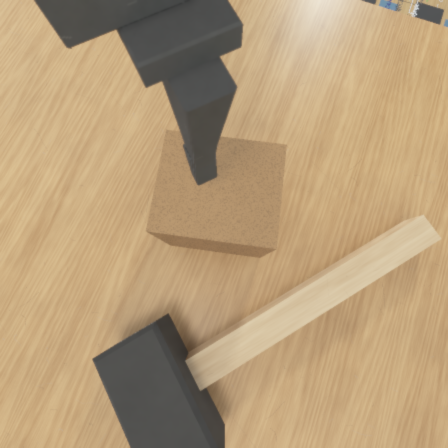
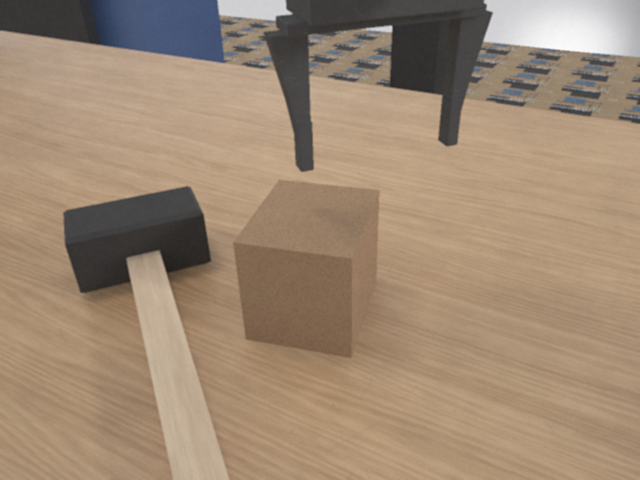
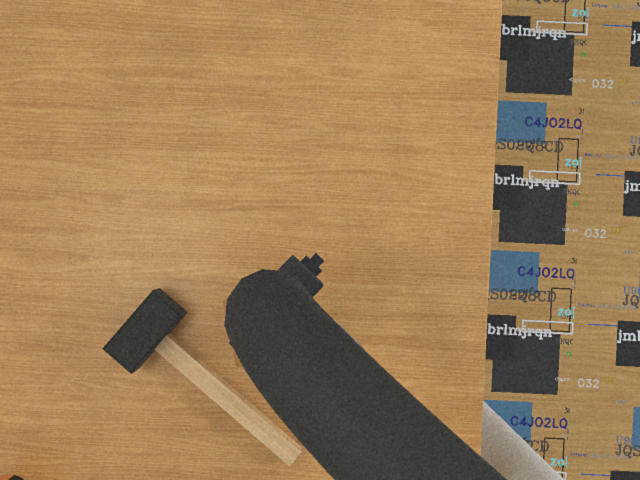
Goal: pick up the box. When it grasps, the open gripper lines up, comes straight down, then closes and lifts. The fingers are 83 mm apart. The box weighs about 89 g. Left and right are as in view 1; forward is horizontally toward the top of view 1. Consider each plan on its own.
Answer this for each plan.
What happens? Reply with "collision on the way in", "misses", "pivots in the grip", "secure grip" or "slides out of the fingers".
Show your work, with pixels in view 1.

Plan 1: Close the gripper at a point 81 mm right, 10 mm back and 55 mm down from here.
Open fingertips: [266, 119] and [323, 213]
Their height above the table: 42 mm
Way in: clear.
Between the pads: nothing. They close 7 mm to the side of it.
Answer: misses

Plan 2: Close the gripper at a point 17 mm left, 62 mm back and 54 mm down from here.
Open fingertips: [131, 184] and [180, 290]
Their height above the table: 43 mm
Way in: clear.
The fingers overlap it by 27 mm from their tips.
They meet a corner or a slope.
That's too steep for friction to hold.
Answer: slides out of the fingers
